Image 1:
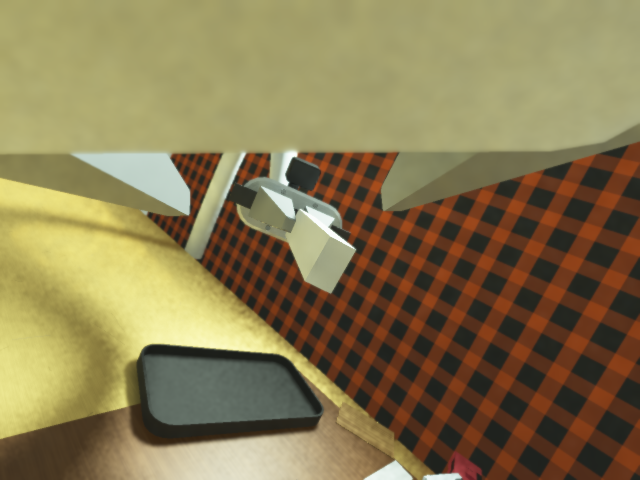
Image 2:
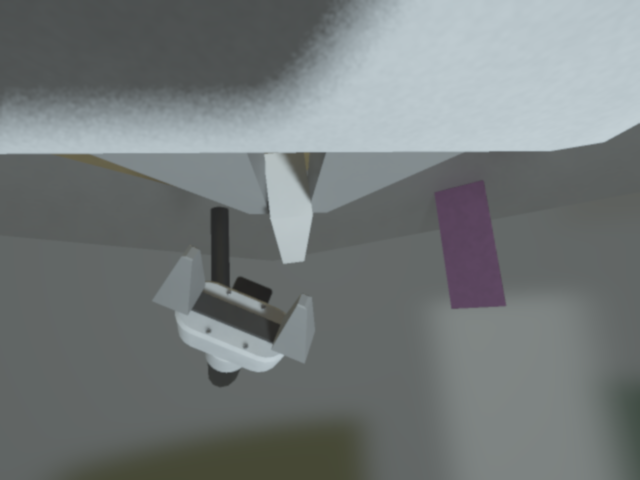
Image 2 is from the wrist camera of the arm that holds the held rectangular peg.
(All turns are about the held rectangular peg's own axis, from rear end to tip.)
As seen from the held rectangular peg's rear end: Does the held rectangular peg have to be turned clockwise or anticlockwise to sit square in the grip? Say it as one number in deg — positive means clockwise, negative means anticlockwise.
5

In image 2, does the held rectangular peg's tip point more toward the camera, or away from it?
away

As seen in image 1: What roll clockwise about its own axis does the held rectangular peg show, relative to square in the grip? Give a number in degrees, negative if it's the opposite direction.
5

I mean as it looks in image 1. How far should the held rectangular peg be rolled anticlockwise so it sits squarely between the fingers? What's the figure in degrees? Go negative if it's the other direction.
5

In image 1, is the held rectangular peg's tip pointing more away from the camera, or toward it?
toward
